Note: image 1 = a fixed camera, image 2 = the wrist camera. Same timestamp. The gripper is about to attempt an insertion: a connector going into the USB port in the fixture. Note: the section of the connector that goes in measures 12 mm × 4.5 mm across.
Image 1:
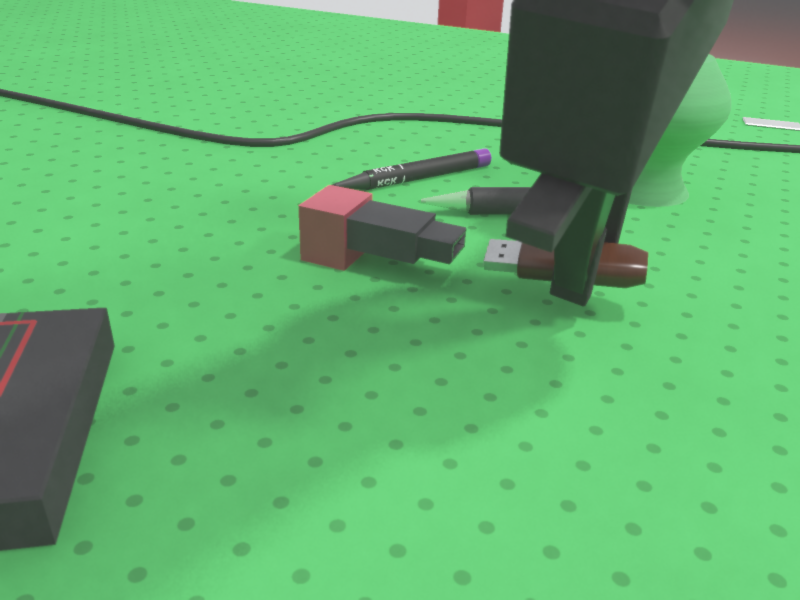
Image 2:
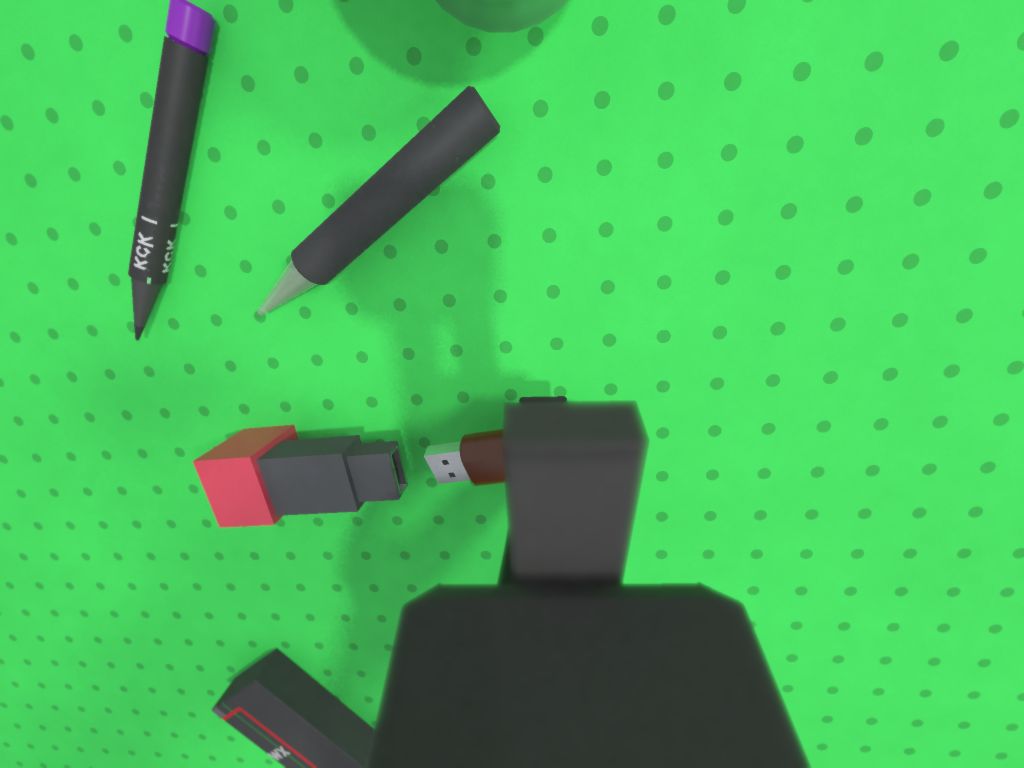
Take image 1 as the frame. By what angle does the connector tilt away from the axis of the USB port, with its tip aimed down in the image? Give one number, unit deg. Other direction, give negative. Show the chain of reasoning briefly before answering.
Tip at x=486, y=254
50 mm back along its center line: x=634, y=266
If it were straight, that would be at x=631, y=285
The difference has a component of 19.4 px up in the image
At about 3.02 px/mm, that's 19.4 / 3.02 = 6.4 mm
Its back end leans asin(6.4 / 50) = 7° that way, so its tip points down in the image
So: 7

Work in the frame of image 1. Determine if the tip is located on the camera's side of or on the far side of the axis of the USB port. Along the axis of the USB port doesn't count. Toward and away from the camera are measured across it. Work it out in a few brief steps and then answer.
Image 1: tip at x=486, y=254, USB port at x=458, y=245
Image 2: tip at x=433, y=465, USB port at x=398, y=469
Let g be the gap along the axis, d the offset away from image 1's camera, and s the offset downward in image 1
s ≈ 0.8 mm
In image 1 it looks 10.3 mm out along the axis: 0.96 g + 0.27 d = 10.3
In image 2 it looks -0.7 mm across the axis (down is positive): -1.0 d - 0.03 s = -0.7
Solving: g = 10.5 mm, d = 0.7 mm
So: far side

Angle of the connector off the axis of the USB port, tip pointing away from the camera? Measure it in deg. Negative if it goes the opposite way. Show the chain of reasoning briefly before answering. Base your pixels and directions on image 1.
If it were straight, the connector would be seen about 77° from end-on
It's seen about 80° from end-on
Its back end leans 80 - 77 = 3° away from the camera, so its tip points towards the camera
So: -3

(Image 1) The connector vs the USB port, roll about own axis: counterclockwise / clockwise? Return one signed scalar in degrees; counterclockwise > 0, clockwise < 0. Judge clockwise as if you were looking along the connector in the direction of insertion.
16
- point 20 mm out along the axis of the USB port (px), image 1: x=512, y=257
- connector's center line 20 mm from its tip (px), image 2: x=495, y=457
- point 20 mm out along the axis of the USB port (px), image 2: x=463, y=465
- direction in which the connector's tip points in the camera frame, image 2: [-0.95, 0.16, 0.26]
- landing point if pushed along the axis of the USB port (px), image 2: x=399, y=467
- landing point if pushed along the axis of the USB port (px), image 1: x=458, y=248

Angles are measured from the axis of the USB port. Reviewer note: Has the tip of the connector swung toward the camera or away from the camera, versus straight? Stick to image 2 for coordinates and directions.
The tip has swung 7° away from the camera.

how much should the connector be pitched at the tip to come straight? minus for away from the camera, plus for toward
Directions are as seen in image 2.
+7°
